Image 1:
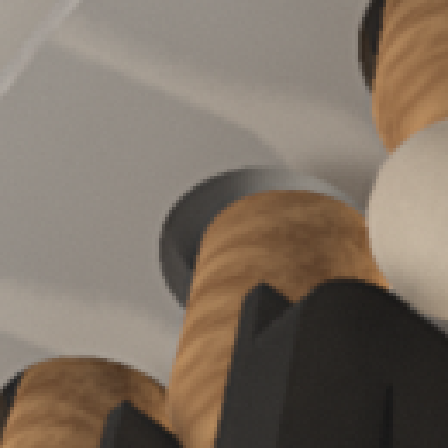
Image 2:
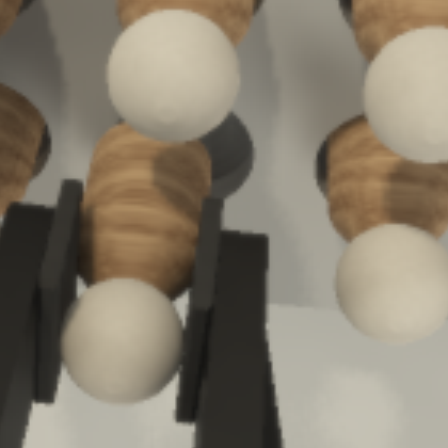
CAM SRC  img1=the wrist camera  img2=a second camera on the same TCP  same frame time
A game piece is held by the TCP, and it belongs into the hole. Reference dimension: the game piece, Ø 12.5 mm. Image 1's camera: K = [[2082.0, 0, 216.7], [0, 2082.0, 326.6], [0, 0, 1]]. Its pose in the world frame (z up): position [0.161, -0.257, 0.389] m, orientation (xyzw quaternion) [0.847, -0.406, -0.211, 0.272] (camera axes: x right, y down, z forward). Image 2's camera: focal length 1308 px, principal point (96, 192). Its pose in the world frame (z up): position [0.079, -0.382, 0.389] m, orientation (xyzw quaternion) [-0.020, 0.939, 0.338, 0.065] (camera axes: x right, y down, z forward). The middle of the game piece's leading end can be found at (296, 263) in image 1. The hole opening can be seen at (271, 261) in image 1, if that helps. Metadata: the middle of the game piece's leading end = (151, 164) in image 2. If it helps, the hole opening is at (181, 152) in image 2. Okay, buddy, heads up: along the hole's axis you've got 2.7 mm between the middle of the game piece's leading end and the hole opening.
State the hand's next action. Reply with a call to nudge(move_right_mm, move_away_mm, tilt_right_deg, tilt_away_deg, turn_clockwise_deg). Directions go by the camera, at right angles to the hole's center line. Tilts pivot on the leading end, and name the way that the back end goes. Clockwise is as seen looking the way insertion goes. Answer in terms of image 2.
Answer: nudge(2.9, 0.0, 0, 0, 0)

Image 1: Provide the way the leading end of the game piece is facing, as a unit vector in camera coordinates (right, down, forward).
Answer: [0.14, -0.63, 0.76]

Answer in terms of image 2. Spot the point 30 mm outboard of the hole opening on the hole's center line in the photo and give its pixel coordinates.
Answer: (152, 360)

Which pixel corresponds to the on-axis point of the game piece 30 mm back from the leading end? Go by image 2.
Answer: (116, 377)

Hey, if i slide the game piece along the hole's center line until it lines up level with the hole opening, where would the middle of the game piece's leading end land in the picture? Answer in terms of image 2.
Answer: (154, 148)

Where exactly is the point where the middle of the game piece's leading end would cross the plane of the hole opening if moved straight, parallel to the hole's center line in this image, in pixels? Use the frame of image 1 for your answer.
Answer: (300, 237)

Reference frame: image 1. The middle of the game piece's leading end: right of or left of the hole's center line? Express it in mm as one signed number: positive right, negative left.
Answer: 1.6

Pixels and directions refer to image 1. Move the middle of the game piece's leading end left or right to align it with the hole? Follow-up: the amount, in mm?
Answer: Left, 1.6 mm
